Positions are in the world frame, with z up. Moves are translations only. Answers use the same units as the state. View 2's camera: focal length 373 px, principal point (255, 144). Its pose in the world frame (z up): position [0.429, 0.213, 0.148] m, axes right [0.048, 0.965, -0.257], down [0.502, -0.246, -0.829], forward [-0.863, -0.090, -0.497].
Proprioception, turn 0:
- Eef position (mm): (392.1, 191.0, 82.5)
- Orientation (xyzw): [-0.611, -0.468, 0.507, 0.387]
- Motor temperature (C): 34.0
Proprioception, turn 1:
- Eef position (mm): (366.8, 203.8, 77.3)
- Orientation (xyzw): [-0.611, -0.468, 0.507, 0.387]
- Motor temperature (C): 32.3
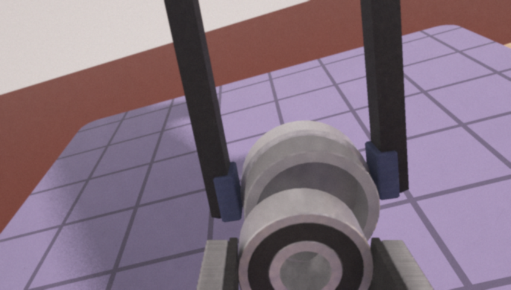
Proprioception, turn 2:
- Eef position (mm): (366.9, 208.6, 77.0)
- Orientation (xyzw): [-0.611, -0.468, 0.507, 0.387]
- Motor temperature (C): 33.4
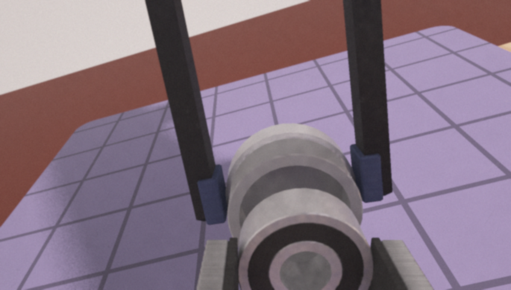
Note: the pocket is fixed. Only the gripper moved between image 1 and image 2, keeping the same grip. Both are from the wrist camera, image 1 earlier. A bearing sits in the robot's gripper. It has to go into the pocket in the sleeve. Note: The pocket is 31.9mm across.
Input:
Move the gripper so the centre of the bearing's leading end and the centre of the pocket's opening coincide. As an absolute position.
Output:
(355.3, 208.7, 75.3)
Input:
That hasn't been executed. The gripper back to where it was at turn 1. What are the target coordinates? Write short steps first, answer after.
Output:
Now at (366.9, 208.6, 77.0)
Move by (-0.1, -4.8, 0.3)
x: 366.9 - 0.1 = 366.8
y: 208.6 - 4.8 = 203.8
z: 77.0 + 0.3 = 77.3
Answer: (366.8, 203.8, 77.3)
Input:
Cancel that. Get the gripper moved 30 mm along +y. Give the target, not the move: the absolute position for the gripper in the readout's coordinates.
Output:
(366.9, 238.6, 77.0)
